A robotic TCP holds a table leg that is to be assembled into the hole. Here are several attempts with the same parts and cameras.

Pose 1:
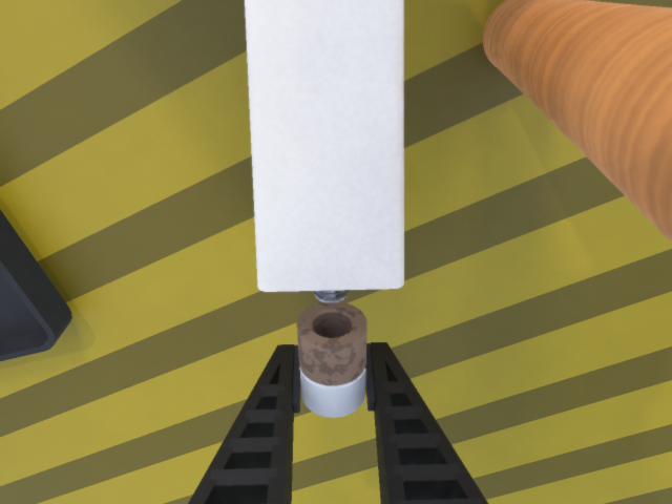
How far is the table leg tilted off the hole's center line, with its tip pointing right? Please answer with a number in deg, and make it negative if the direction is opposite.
0

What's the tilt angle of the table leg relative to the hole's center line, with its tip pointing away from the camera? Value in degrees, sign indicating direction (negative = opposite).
0
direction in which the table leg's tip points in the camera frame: [0.02, 0.86, 0.52]
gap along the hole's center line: 10 mm

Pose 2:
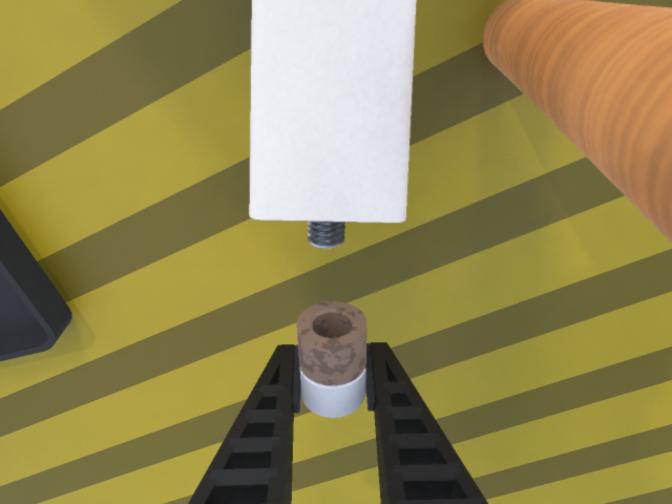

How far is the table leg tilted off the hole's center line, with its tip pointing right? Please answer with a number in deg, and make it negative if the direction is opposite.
-3

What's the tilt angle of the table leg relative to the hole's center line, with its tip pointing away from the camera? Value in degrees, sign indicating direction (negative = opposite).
-3
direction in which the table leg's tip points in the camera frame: [-0.03, 0.88, 0.47]
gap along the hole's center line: 23 mm

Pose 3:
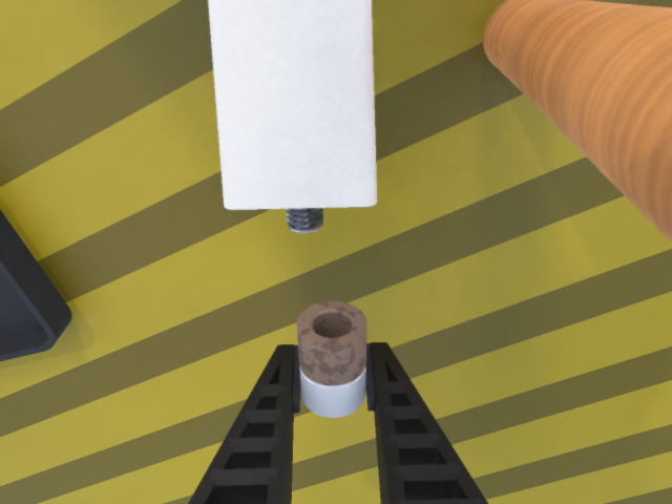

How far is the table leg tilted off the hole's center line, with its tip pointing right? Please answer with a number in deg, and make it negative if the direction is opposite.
0

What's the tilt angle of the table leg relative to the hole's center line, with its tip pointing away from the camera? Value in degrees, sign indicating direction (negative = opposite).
0
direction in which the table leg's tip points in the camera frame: [0.02, 0.86, 0.52]
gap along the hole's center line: 25 mm

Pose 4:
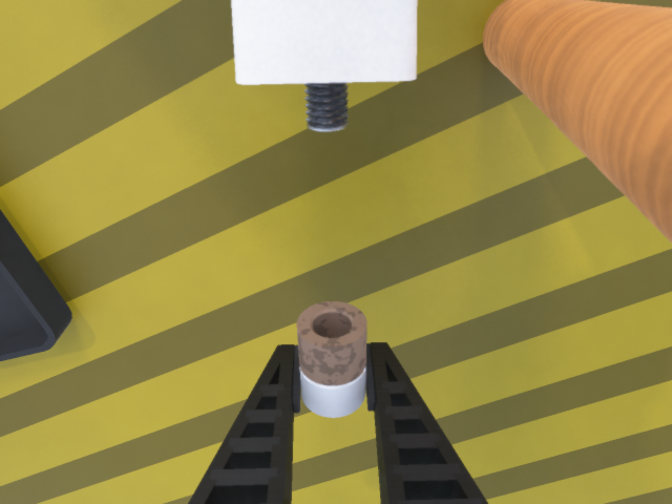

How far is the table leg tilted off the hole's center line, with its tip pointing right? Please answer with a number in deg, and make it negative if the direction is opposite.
0

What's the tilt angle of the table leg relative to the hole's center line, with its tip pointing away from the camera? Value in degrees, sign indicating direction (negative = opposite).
0
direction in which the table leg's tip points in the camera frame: [0.02, 0.86, 0.52]
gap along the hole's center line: 47 mm

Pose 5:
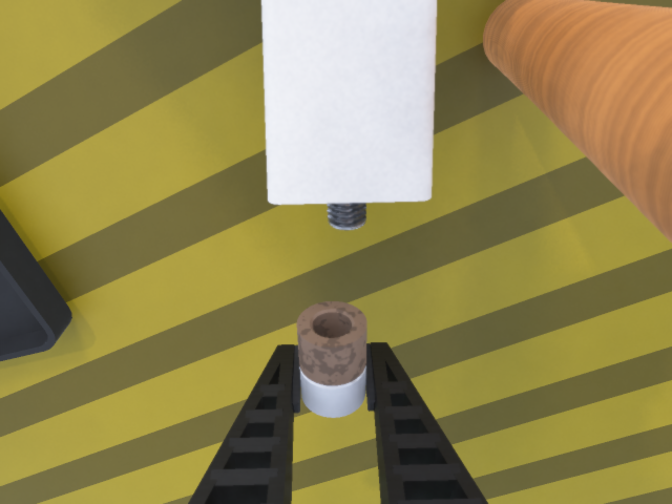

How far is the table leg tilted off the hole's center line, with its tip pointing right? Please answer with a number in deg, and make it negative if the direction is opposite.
0

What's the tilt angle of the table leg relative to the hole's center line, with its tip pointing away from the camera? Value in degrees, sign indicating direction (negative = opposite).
0
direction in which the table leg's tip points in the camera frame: [0.02, 0.86, 0.52]
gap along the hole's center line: 28 mm

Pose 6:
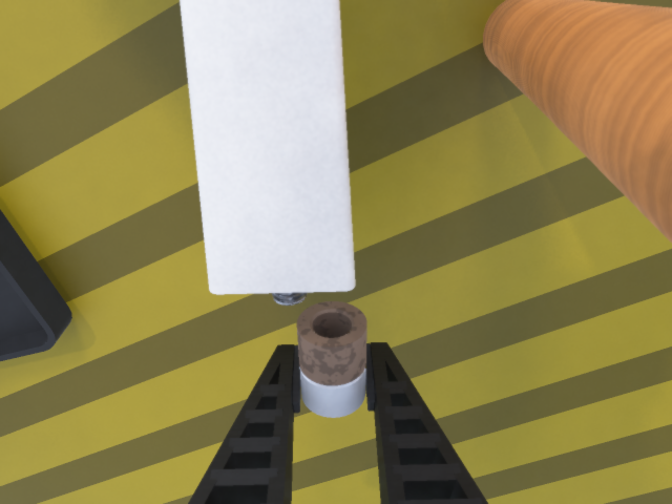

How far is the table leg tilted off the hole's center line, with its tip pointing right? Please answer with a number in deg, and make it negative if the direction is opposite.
0

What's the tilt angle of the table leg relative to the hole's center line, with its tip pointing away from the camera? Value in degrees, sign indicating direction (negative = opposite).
0
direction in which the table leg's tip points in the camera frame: [0.02, 0.86, 0.52]
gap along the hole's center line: 10 mm

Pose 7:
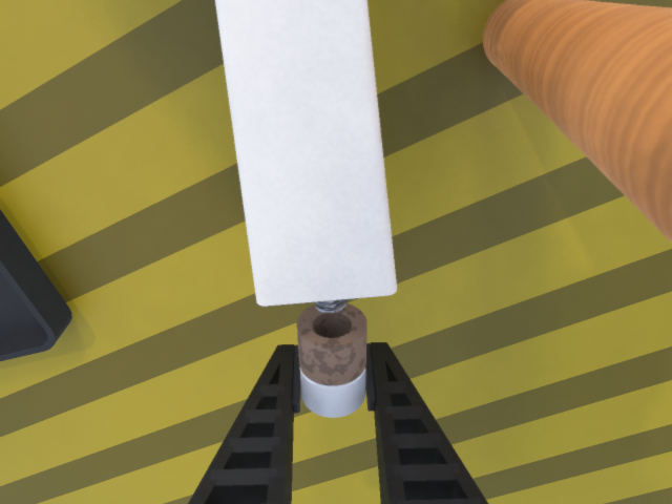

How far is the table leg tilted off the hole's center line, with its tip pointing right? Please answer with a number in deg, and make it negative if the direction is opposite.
4

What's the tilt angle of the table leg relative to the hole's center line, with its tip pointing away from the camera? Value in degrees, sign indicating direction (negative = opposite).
-1
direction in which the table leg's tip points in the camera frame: [0.10, 0.86, 0.50]
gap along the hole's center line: 6 mm
